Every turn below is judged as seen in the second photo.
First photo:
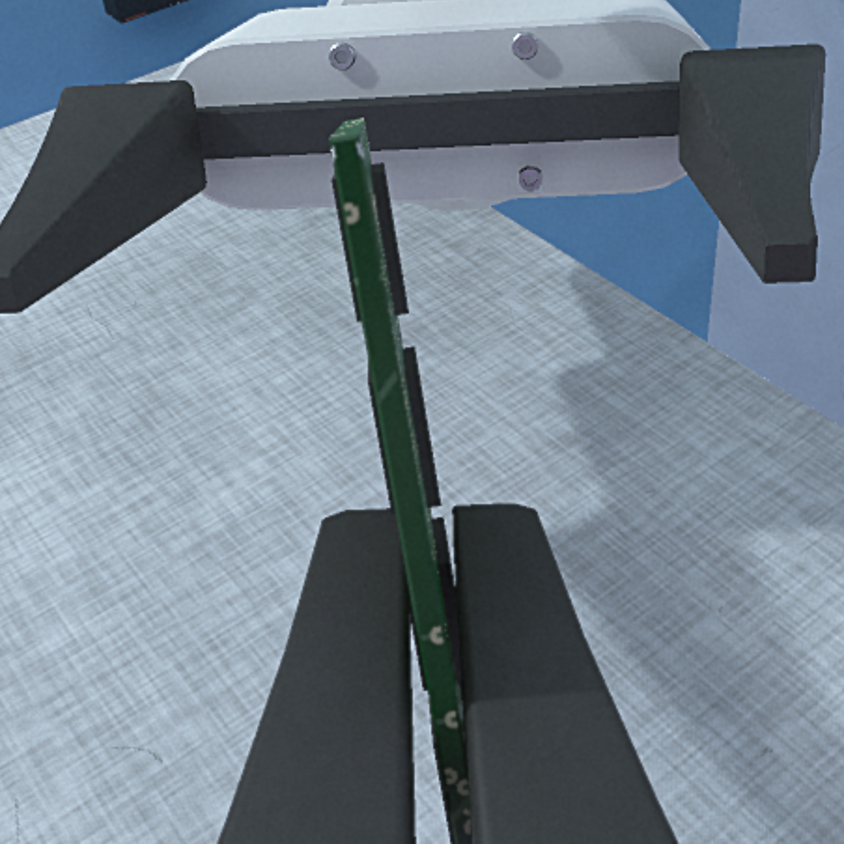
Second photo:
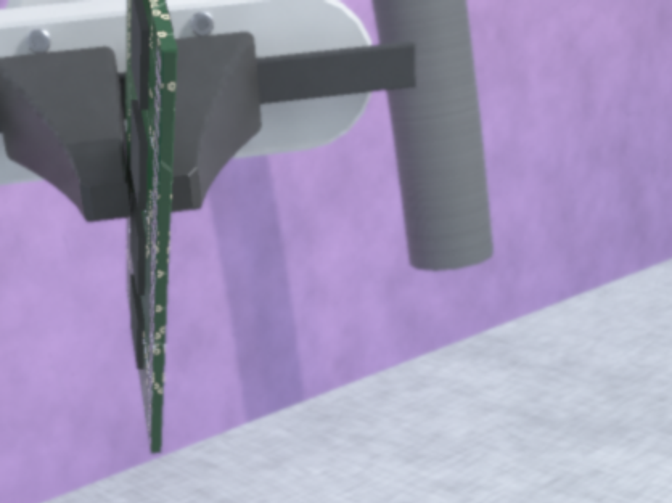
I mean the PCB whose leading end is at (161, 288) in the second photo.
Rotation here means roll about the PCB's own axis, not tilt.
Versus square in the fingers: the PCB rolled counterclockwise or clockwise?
clockwise

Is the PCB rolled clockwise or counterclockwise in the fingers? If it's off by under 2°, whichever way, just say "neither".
clockwise
